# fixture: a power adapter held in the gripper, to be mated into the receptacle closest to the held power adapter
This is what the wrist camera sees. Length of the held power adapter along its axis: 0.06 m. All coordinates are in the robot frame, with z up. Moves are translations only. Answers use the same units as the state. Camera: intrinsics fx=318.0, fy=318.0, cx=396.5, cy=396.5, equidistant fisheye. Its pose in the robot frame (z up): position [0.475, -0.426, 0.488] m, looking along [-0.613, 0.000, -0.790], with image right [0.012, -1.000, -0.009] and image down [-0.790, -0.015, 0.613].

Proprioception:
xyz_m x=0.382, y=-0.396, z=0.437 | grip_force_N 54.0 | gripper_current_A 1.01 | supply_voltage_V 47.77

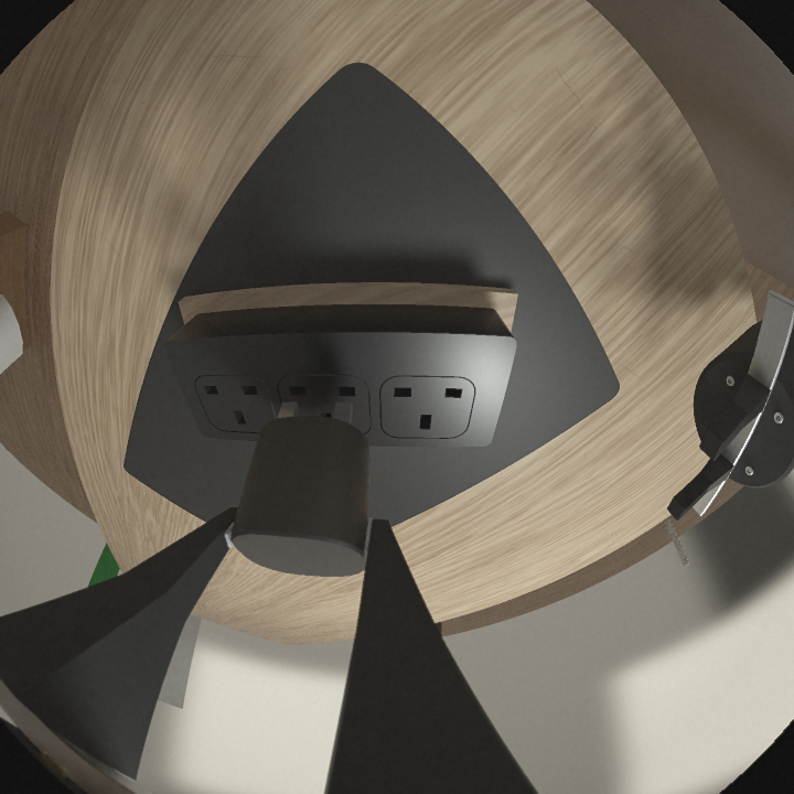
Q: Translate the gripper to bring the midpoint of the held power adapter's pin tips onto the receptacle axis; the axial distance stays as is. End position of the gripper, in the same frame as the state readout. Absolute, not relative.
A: x=0.379, y=-0.395, z=0.437
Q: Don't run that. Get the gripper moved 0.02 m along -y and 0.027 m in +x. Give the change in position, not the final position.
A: x=0.027, y=-0.020, z=0.000
